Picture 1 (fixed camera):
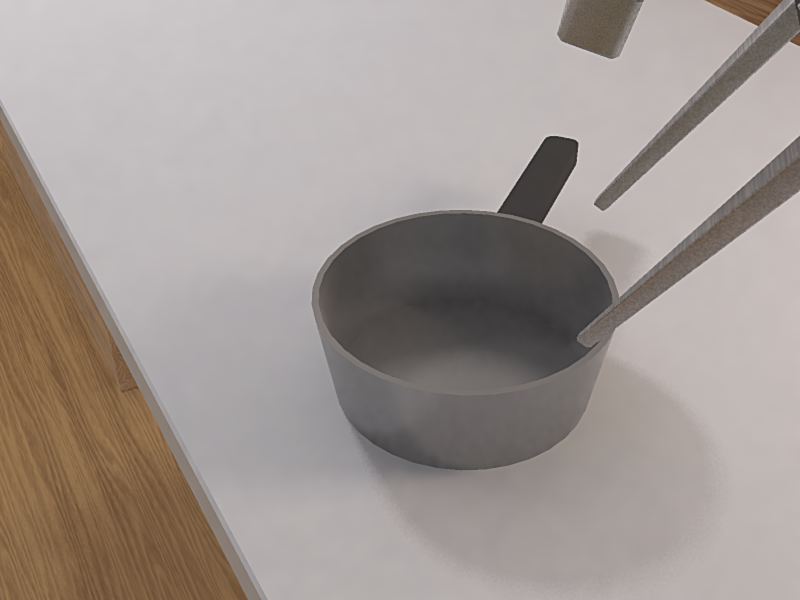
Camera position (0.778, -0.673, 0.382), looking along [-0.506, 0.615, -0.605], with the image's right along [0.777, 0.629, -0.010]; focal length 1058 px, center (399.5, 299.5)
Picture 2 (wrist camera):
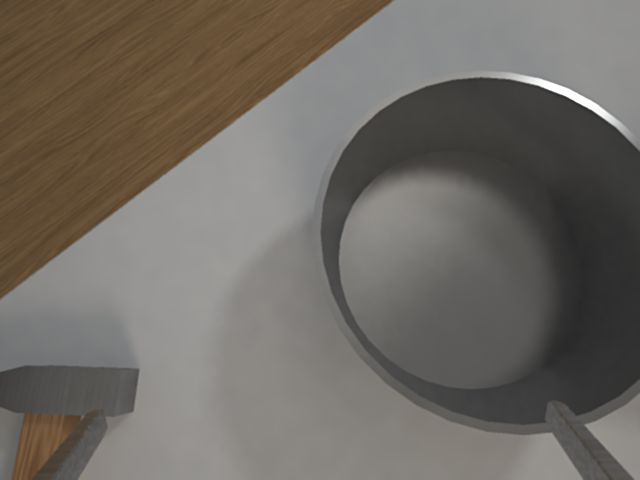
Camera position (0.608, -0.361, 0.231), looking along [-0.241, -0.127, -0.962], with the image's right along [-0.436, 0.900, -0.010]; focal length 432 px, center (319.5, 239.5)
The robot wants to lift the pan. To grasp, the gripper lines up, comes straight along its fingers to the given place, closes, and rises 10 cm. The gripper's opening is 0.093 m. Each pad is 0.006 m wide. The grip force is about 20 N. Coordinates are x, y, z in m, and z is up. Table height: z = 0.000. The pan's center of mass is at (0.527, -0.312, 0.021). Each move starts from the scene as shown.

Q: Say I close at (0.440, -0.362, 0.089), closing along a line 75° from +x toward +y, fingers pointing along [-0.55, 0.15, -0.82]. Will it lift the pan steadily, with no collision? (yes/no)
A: no

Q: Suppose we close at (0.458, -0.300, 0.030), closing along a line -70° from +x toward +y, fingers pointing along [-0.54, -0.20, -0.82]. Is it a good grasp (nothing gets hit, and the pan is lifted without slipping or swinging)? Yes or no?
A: No
